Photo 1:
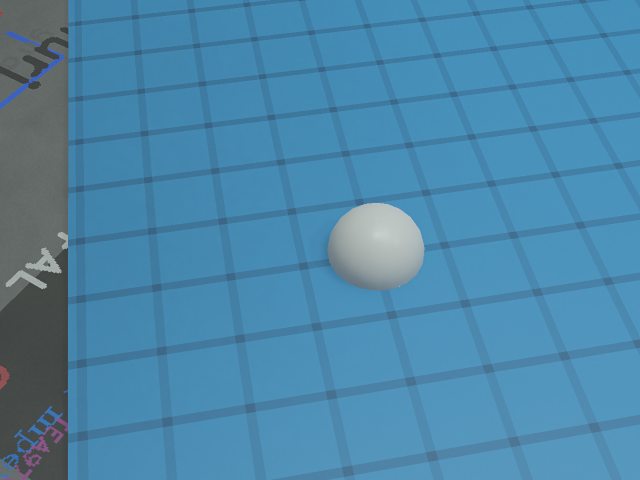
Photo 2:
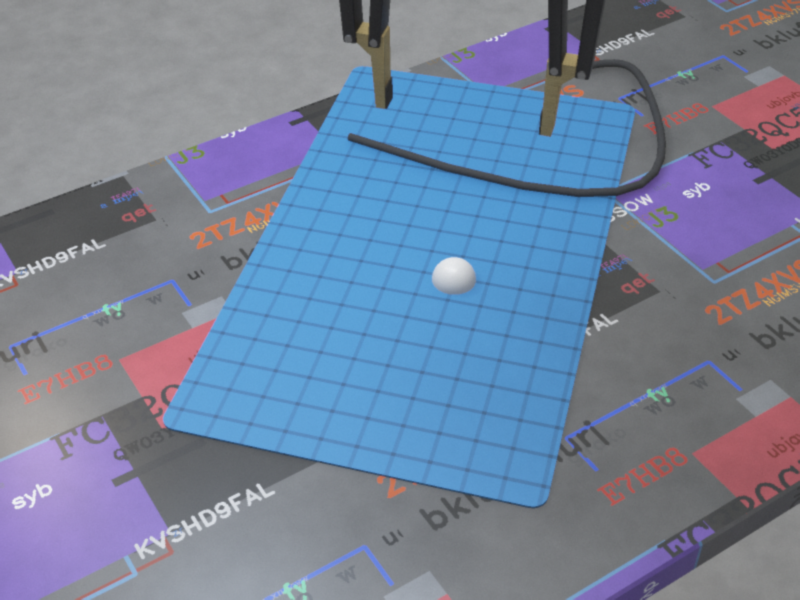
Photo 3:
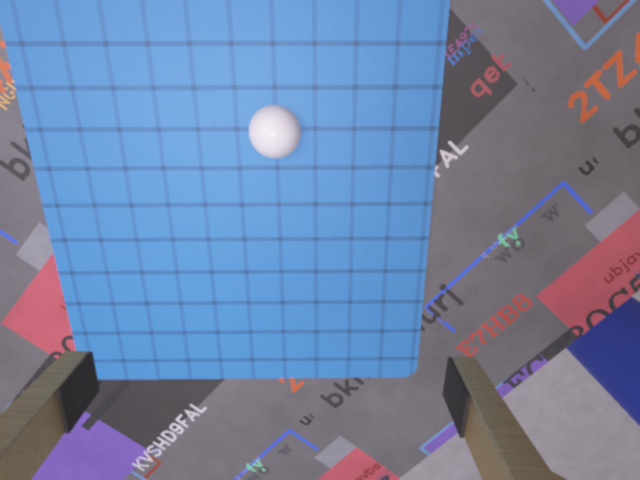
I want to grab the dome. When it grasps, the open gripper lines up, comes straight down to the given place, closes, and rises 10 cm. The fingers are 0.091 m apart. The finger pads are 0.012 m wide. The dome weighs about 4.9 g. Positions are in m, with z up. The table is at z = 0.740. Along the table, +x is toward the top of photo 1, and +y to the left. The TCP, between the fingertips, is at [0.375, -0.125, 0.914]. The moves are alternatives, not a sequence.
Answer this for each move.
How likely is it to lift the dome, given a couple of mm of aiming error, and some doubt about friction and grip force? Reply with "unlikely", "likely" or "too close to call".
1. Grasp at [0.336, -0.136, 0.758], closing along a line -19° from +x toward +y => unlikely
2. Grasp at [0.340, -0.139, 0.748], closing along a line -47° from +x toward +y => too close to call
